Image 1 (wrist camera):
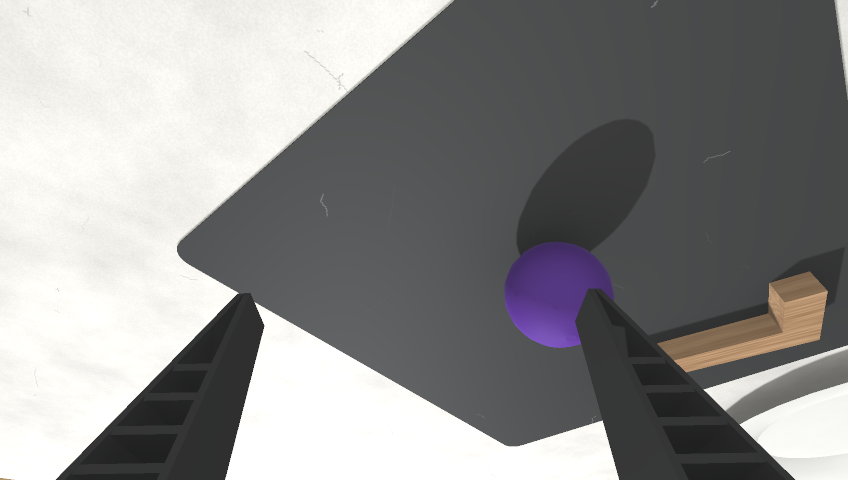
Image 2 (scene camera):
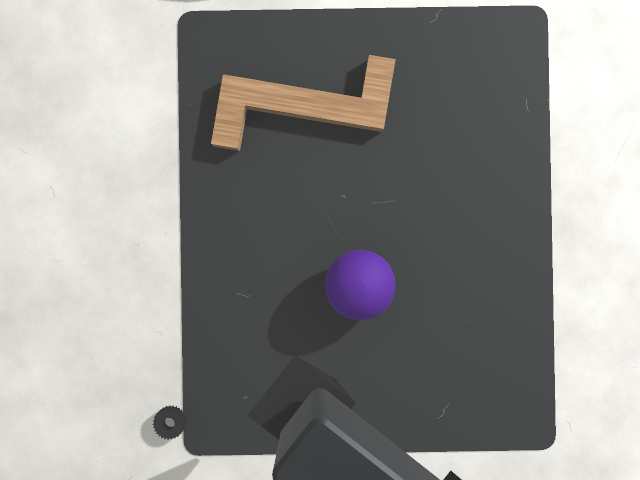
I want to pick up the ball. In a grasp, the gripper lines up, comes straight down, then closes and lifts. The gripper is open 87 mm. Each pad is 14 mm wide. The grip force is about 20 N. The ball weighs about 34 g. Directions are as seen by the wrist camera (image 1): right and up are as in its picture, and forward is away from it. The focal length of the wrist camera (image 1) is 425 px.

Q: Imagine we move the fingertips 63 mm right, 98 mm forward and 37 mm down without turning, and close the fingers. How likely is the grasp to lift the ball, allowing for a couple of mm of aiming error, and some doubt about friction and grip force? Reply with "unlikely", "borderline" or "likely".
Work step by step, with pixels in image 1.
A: Open fingertips: [461, 351] and [635, 349]
Their height above the table: 32 mm
Way in: clear.
Between the pads: nothing. They close 4 mm to the side of it.
Answer: unlikely

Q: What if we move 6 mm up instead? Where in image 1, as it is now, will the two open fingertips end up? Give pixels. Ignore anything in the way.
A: [257, 288] and [581, 284]

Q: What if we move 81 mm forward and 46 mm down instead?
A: [326, 380] and [516, 377]
